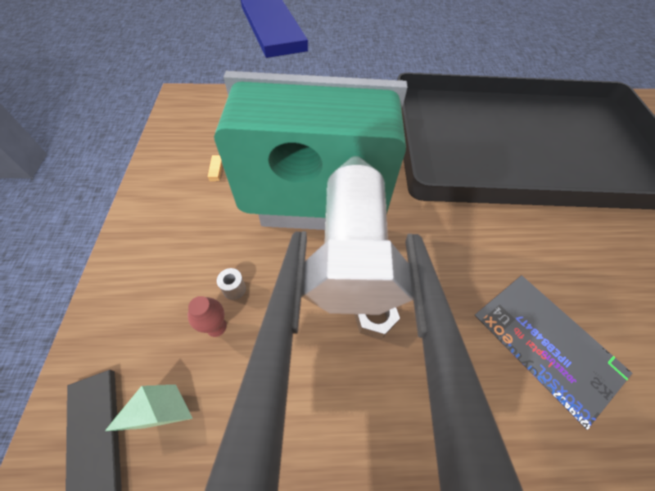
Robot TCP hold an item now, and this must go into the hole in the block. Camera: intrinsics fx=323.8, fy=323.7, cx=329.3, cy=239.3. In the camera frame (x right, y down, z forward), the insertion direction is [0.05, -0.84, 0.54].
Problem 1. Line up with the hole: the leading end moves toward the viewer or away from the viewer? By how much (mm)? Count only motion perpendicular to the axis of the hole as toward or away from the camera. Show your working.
Leading end at (355, 160), hole at (295, 163)
Gap along the axis ≈ 1.2 mm
Pushed straight in, it lands at (355, 158)
Its miss has a component of 10.0 px toward the viewer
Scale that way ≈ 1.57 px/mm
Offset = 10.0 / 1.57 = 6.4 mm
Final answer: Away, 6.4 mm

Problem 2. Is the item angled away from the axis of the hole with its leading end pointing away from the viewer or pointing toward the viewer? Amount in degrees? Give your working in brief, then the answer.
If it were straight, the item would be seen about 43° from end-on
It's seen about 45° from end-on
Its back end leans 45 - 43 = 2° away from the viewer, so its leading end points toward the viewer
Final answer: Toward, 2°

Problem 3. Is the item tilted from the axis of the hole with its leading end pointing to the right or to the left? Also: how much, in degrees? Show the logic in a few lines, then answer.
Leading end at (355, 160)
50 mm back along its center line: (356, 255)
If it were straight, that would be at (355, 253)
The difference has a component of 1.8 px to the right
At about 2.6 px/mm, that's 1.8 / 2.6 = 0.7 mm
Its back end leans asin(0.7 / 50) = 1° that way, so its leading end points to the left
Final answer: Left, 1°
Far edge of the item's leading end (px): (354, 164)
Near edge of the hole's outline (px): (294, 142)
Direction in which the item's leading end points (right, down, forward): [0.03, -0.86, 0.51]
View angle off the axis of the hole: 45°
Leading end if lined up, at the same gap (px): (295, 165)
